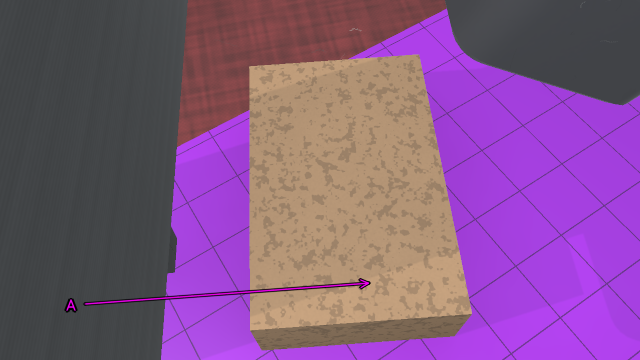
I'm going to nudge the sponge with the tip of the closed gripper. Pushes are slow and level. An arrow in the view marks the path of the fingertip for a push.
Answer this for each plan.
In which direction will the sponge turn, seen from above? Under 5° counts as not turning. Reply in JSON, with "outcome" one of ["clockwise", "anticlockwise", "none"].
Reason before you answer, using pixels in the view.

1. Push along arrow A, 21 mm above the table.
Center of mass: [345, 193]
Path: [85, 303] to [368, 283]
Looking along the push, its line passes 35 mm right of the center of mass.
Pushing on the right turns it counterclockwise.
Answer: {"outcome": "anticlockwise"}
